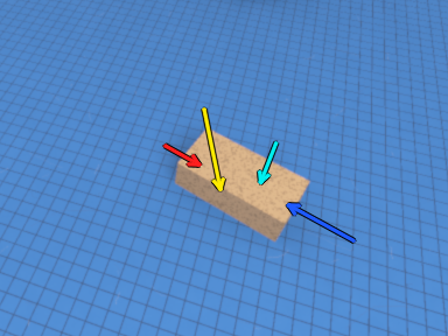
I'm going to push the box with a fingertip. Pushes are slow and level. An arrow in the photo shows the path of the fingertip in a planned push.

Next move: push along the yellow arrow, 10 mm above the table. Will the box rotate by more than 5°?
Yes.
